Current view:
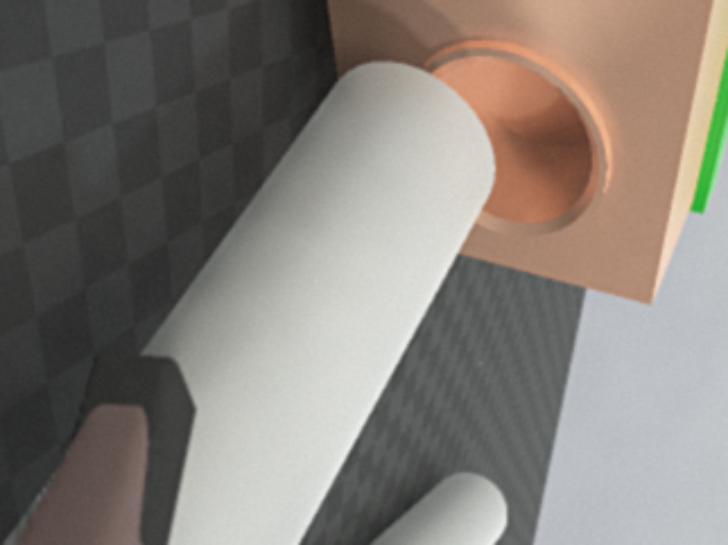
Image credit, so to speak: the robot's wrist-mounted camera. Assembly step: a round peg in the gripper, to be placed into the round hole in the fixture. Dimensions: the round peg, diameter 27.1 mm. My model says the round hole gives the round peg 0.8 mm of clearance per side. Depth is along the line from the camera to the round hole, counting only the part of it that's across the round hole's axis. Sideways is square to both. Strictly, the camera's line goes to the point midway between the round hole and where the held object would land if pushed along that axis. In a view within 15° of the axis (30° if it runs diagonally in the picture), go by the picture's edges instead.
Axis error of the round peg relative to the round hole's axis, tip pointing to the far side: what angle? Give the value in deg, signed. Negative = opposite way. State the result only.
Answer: -1
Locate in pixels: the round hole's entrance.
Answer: (502, 153)
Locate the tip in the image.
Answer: (410, 147)
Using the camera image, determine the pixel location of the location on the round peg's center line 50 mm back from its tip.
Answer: (256, 392)
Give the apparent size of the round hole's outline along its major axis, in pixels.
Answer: 185 px
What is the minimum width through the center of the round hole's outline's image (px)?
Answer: 143 px
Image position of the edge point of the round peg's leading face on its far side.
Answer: (380, 202)
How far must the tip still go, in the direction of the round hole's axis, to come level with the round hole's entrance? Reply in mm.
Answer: 10.3 mm
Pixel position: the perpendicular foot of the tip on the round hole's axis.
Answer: (479, 194)
